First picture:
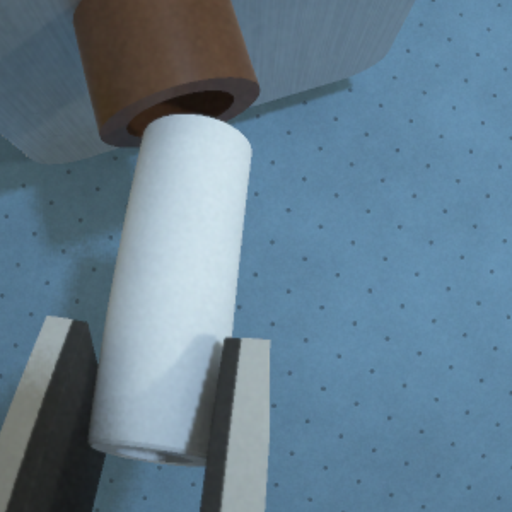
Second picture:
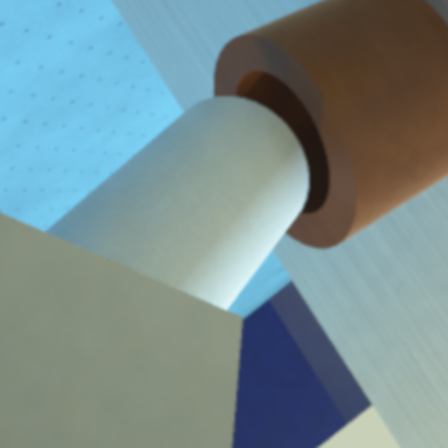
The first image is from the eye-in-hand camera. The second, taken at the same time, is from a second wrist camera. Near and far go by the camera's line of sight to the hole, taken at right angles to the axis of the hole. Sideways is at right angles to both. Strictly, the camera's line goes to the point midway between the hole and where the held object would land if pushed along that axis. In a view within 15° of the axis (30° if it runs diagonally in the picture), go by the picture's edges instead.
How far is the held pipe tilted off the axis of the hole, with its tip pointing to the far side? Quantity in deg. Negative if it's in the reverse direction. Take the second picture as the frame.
29

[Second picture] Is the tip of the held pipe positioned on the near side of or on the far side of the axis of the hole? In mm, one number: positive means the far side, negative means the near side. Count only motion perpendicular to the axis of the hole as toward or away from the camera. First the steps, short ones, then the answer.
The second picture: tip at (237, 167), hole at (279, 142)
The first picture: tip at (197, 147), hole at (180, 115)
Let g be the gap along the axis, d the offset away from the second picture's camera, and s the offset downward in the second picture
s ≈ 0.3 mm
In the second picture it looks 5.3 mm out along the axis: 0.88 g + 0.48 d = 5.3
In the first picture it looks 0.9 mm across the axis (right is positive): 0.96 d + 0.27 s = 0.9
Solving: g = 5.6 mm, d = 0.9 mm
Final answer: 0.9

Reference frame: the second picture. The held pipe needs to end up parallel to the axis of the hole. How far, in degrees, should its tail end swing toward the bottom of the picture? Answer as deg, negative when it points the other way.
-12
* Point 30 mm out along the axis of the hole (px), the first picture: (243, 305)
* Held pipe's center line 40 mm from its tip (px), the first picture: (158, 415)
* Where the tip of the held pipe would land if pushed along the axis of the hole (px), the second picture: (277, 146)
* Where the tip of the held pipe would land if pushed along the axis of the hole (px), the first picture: (186, 113)
